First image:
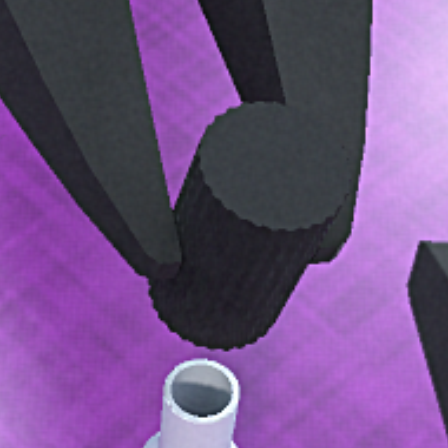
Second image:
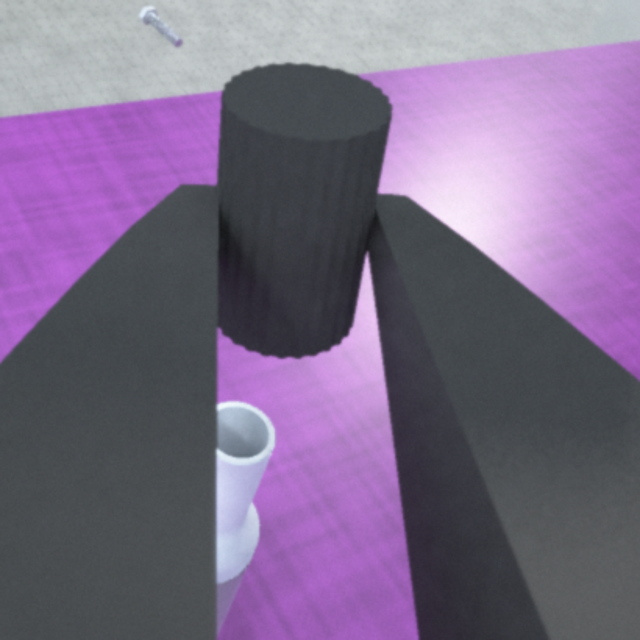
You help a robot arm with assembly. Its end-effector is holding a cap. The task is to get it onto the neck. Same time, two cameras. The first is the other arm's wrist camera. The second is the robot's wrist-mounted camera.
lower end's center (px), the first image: (214, 290)
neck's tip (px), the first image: (201, 390)
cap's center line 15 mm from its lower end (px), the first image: (244, 227)
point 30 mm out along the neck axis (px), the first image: (218, 265)
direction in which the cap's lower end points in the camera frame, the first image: [-0.13, 0.45, 0.88]
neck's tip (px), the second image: (238, 431)
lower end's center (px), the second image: (282, 309)
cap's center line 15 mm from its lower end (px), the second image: (294, 205)
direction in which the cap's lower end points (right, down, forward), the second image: [-0.07, 0.79, 0.61]
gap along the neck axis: 24.9 mm
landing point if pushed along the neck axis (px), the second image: (239, 430)
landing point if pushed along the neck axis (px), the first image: (200, 391)
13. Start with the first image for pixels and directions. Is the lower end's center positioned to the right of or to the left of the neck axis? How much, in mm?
left, 0.1 mm
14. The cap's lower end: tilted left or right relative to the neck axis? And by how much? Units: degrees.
left, 10°
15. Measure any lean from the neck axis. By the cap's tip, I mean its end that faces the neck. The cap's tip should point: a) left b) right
b
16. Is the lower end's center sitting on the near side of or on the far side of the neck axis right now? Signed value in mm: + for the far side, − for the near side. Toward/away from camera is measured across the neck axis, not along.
-0.2
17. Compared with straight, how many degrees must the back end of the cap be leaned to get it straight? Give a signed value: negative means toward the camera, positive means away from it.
+3°
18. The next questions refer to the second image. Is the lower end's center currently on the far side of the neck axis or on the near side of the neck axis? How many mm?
far side, 0.2 mm
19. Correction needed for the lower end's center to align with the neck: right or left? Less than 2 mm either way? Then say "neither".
neither
